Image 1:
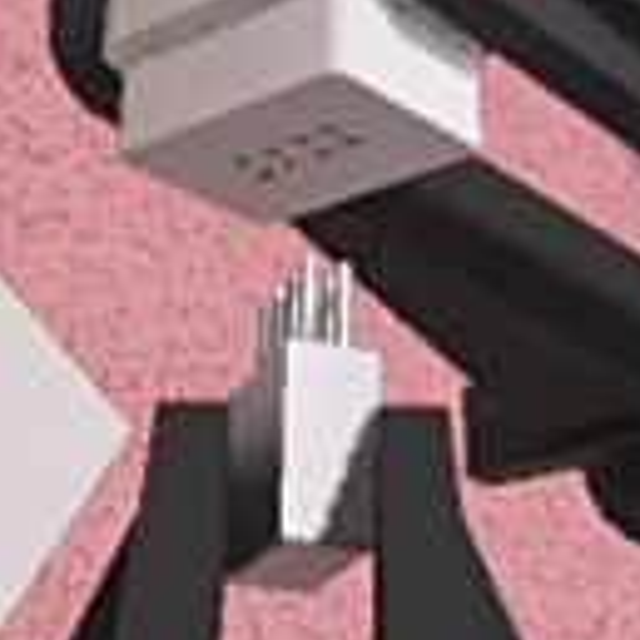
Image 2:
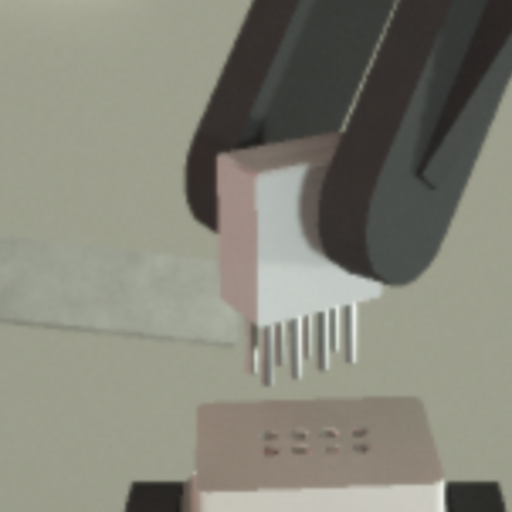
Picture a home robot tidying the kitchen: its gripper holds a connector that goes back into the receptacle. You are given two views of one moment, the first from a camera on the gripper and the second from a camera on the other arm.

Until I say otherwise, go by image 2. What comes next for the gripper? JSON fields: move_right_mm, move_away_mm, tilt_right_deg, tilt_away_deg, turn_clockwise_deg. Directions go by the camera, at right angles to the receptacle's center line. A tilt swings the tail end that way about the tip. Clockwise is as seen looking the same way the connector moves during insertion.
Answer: {"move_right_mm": 1.1, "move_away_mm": 2.5, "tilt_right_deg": 0, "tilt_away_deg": 0, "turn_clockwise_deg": 28}
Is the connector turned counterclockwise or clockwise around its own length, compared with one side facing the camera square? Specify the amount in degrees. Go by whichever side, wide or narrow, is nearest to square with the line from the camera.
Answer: counterclockwise, 31 degrees
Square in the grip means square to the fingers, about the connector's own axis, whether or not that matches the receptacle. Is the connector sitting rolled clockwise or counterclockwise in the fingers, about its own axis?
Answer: clockwise
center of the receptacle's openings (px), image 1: [296, 153]
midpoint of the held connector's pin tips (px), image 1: [304, 286]
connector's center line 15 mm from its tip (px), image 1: [298, 517]
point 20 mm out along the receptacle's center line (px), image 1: [289, 452]
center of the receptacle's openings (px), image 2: [315, 441]
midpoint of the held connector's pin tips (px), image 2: [301, 366]
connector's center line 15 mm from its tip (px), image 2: [300, 189]
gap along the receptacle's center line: 8.2 mm
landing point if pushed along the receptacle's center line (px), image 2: [301, 456]
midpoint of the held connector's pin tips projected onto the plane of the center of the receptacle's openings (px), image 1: [306, 171]
